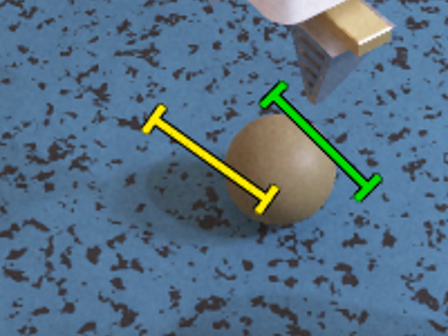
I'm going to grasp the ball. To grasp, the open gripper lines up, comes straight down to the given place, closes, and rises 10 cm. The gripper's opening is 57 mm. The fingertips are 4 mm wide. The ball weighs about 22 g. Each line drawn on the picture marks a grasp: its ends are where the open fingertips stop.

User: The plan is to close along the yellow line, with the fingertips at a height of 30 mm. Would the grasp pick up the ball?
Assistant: No.
